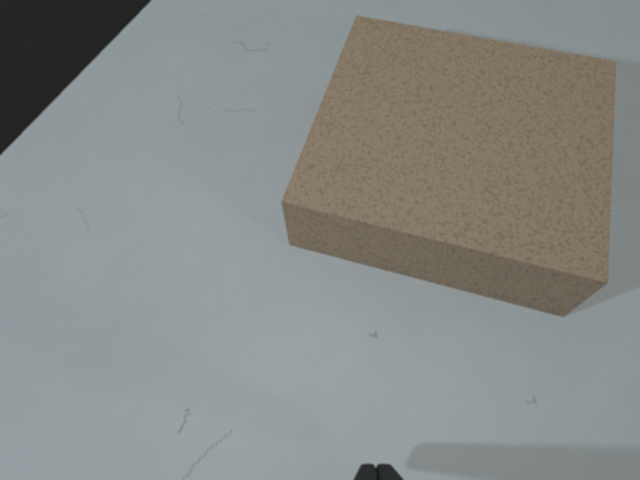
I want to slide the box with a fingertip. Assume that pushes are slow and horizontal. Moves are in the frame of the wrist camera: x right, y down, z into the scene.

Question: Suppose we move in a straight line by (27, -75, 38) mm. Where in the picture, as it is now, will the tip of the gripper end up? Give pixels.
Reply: (444, 190)

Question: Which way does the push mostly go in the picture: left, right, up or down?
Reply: up

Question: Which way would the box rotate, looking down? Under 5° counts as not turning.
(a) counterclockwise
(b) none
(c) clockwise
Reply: b
